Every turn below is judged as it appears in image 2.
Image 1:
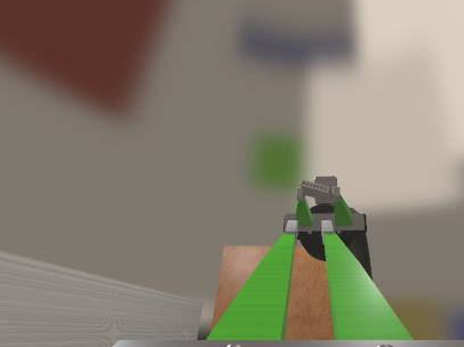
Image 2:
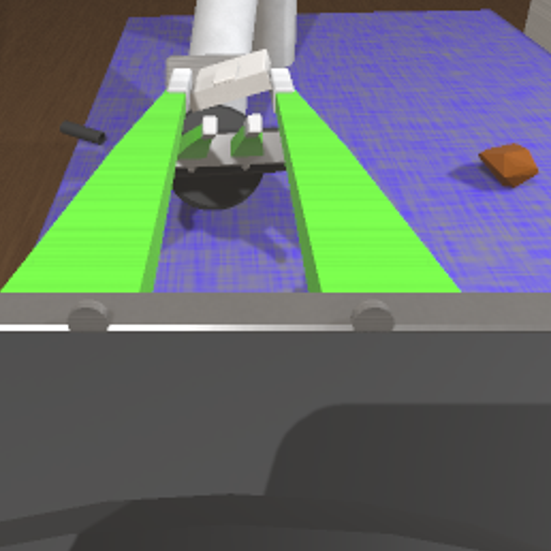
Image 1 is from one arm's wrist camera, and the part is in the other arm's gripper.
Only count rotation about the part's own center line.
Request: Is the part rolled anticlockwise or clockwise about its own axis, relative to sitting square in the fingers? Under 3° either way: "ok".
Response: Anticlockwise

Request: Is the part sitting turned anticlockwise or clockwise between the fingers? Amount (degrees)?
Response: Anticlockwise, 20°
